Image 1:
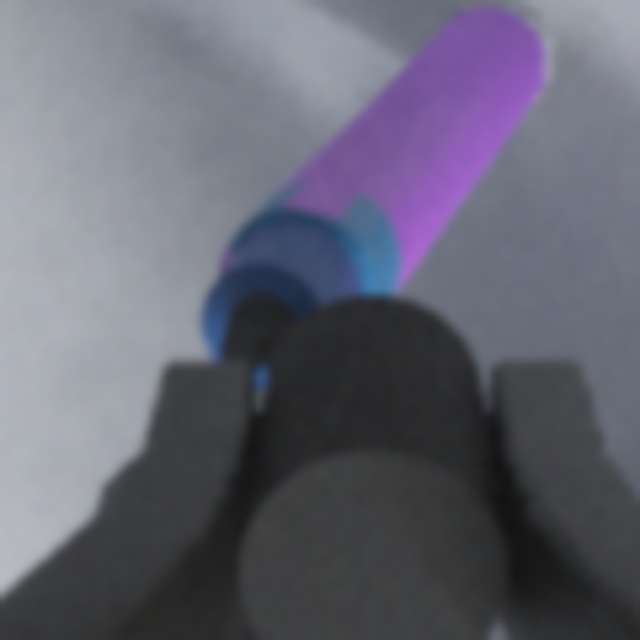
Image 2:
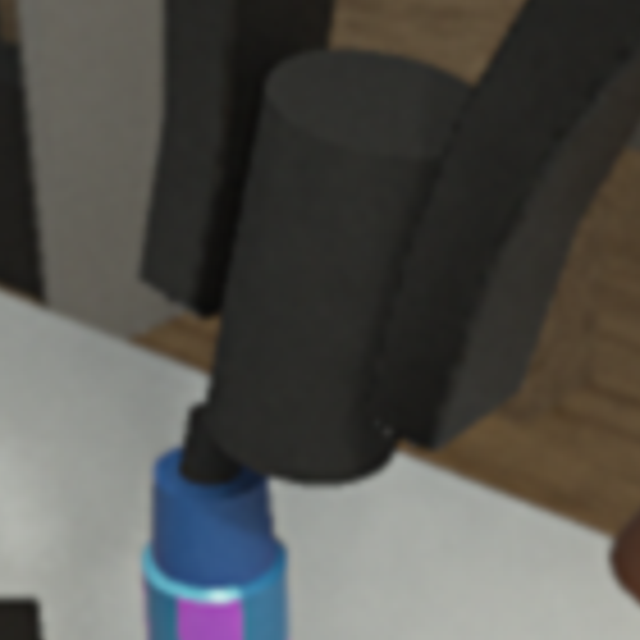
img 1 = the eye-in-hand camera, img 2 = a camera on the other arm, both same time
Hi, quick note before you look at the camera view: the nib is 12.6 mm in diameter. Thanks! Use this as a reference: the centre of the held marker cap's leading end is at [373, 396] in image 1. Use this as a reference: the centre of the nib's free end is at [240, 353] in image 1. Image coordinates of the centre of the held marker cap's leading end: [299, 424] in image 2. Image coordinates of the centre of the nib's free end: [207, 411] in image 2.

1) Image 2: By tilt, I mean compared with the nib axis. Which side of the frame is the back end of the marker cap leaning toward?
Right
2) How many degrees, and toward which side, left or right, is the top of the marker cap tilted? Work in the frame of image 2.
11 degrees, right
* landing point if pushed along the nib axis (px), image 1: [382, 382]
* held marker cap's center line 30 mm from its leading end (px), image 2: [373, 126]
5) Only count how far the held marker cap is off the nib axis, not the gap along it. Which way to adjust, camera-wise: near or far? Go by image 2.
Far.
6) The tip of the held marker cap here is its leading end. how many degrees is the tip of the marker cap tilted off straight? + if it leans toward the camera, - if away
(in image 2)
-8°
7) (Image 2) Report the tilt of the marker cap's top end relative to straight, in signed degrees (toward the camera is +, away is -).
+8°
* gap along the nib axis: 3.3 mm
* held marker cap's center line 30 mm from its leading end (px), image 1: [373, 561]
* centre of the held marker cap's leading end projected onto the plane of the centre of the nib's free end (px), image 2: [300, 455]
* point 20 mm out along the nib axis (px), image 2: [198, 218]
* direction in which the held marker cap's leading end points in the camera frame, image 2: [-0.06, 0.78, 0.62]
